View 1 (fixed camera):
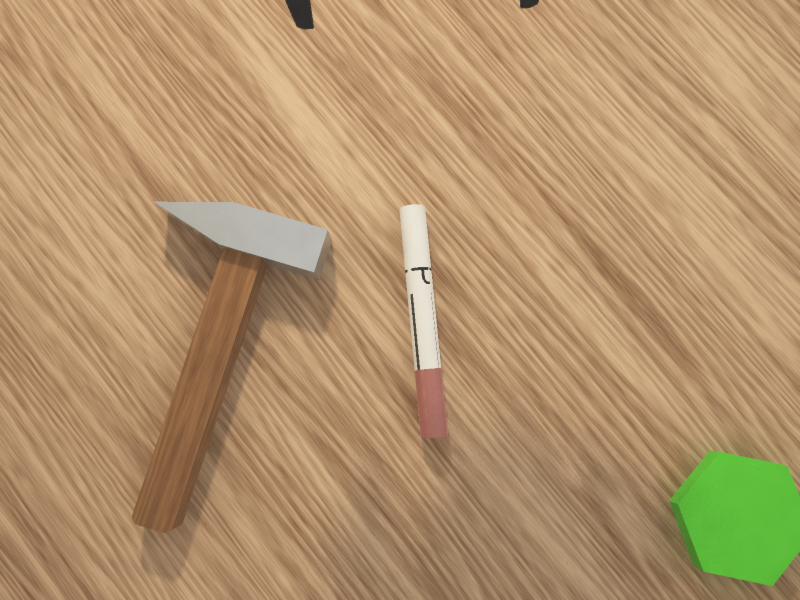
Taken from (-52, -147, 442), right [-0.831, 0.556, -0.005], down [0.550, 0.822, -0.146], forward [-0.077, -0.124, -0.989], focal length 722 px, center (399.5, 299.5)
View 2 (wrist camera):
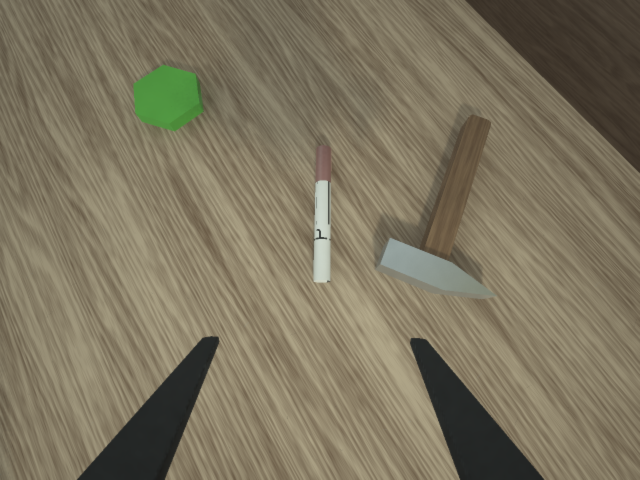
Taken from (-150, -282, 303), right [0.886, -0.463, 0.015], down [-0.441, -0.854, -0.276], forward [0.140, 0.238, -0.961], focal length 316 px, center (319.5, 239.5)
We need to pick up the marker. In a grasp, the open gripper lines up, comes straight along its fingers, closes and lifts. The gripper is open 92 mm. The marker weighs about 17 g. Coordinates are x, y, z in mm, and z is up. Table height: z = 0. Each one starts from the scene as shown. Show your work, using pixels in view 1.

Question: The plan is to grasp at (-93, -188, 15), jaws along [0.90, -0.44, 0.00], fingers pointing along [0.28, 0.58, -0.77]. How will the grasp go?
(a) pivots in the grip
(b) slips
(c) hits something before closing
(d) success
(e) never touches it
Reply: Open fingertips: (344, 320) and (497, 299)
Their height above the table: 15 mm
Way in: clear.
The fingers overlap it by 3 mm from their tips.
They meet a corner or a slope.
That's too steep for friction to hold.
Answer: b

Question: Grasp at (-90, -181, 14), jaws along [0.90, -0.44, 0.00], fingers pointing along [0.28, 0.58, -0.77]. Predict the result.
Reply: Open fingertips: (347, 332) and (500, 312)
Their height above the table: 14 mm
Way in: clear.
The fingers overlap it by 4 mm from their tips.
They meet a corner or a slope.
That's too steep for friction to hold.
Answer: It slips out of the fingers as they lift.

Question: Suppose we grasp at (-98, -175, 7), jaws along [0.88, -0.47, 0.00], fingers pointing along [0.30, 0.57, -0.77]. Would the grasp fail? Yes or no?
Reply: Open fingertips: (364, 333) and (515, 317)
Their height above the table: 7 mm
Way in: clear.
The fingers overlap it by 14 mm from their tips.
Width at the pads: 15 mm
Once gripped, the pads press on it head-on.
Weight: about 17 g
Center of mass: (423, 320)
The pads can hold that.
Answer: No
